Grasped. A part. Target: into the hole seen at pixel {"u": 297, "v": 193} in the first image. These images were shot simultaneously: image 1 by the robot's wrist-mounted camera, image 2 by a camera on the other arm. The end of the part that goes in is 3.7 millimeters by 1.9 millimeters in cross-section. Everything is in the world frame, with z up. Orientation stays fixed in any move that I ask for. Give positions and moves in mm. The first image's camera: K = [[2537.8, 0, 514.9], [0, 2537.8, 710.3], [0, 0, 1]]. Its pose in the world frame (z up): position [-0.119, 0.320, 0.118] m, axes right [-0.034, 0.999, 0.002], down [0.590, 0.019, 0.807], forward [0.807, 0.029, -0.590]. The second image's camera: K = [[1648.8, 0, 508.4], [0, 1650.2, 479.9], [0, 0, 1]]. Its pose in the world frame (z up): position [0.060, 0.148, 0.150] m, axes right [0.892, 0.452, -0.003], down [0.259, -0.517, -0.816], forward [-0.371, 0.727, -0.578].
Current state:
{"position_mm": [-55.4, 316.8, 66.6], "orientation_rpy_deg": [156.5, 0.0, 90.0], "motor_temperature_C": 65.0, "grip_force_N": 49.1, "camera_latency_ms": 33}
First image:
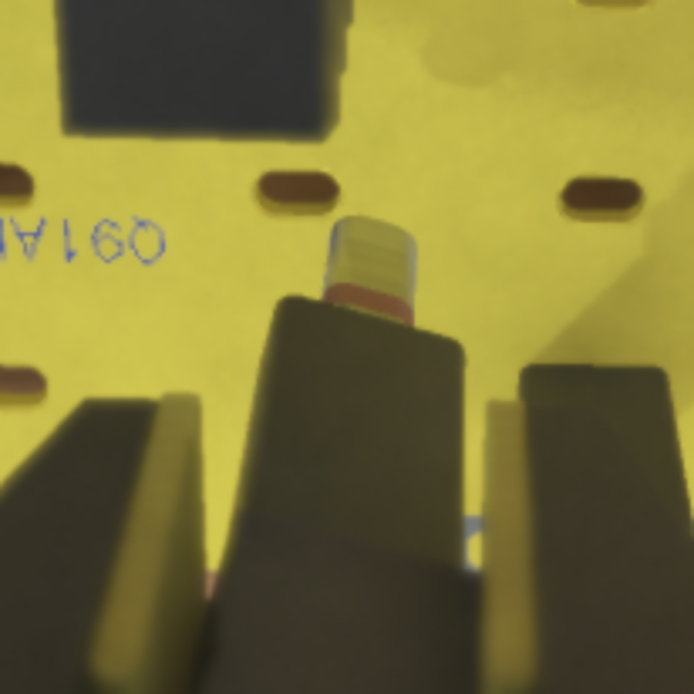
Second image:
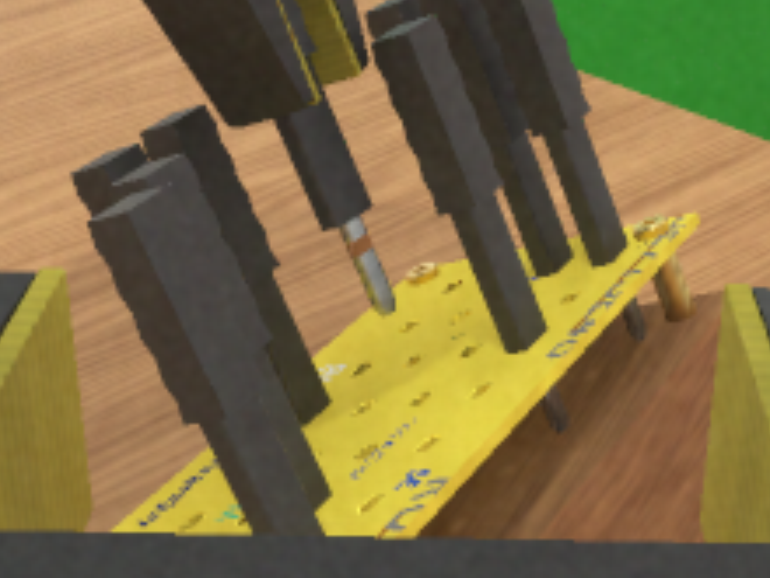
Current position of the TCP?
[-55.4, 316.8, 66.6]
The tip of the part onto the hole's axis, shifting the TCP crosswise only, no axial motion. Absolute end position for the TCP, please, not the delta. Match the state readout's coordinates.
[-53.2, 312.8, 67.6]
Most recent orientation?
[156.5, 0.0, 90.0]
